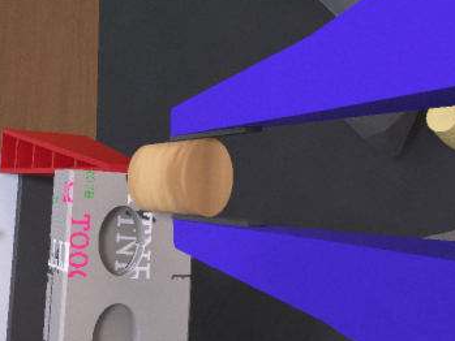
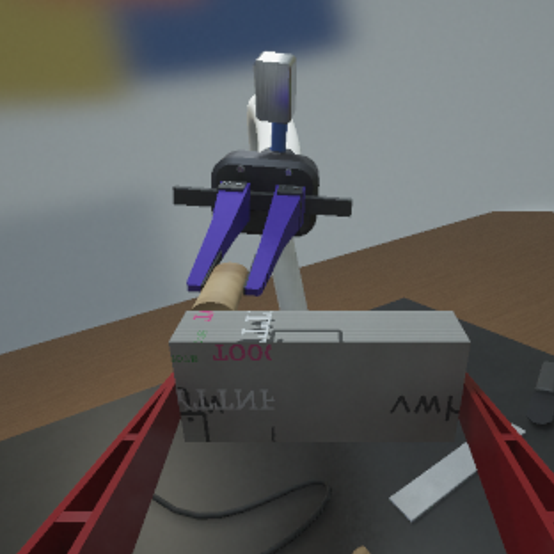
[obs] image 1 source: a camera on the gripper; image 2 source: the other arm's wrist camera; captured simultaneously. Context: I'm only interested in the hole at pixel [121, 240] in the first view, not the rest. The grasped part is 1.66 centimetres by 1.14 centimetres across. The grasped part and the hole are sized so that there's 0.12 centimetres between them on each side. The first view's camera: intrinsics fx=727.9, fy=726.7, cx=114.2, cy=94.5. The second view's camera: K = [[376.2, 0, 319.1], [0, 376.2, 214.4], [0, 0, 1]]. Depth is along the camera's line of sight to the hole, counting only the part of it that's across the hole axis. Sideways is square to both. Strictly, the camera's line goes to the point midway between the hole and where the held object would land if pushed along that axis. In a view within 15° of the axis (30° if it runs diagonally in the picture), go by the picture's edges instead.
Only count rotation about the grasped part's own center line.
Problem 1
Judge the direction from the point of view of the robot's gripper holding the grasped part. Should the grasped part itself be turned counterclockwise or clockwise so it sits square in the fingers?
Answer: counterclockwise
